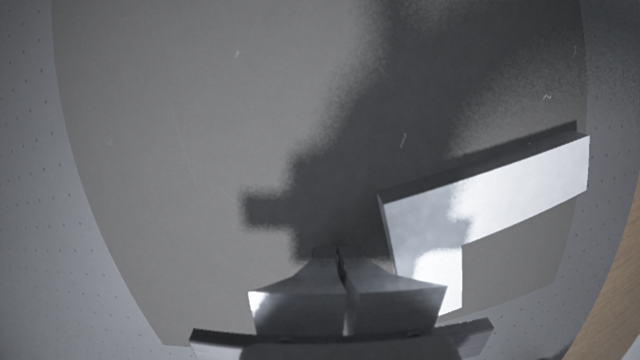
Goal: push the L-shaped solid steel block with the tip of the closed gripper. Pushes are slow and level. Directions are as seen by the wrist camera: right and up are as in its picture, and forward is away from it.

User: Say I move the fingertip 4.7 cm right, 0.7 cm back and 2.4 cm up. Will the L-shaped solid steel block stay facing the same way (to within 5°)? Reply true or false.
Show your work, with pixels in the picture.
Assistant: The push goes from (336, 262) to (449, 207).
In the picture, it goes mostly right.
The center of mass is at (483, 216).
The push's line passes above the center of mass.
Pushing right, above the center of mass, turns it clockwise.
Answer: false

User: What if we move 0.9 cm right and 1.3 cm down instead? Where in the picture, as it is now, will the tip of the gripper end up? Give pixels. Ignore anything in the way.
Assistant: (356, 290)

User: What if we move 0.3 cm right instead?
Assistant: (342, 262)
